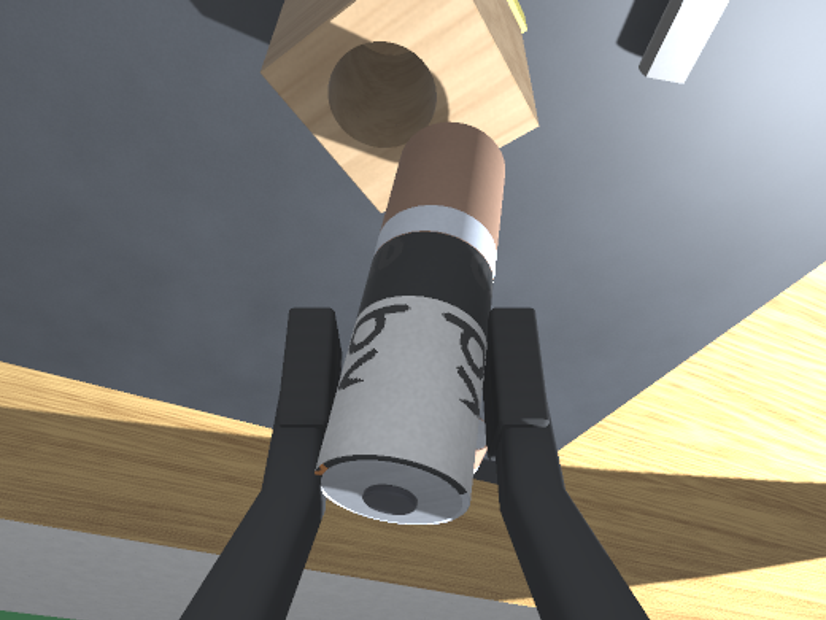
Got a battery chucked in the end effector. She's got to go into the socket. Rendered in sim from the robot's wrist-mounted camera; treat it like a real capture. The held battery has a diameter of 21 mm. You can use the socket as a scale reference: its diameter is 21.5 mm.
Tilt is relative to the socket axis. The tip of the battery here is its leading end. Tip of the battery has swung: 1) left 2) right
2

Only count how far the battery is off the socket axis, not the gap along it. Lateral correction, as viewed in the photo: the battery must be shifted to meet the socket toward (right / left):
Left

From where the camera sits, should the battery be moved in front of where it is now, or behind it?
in front

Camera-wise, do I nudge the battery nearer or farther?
nearer

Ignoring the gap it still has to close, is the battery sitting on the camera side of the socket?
No

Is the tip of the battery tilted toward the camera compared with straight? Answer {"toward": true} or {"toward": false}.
{"toward": true}
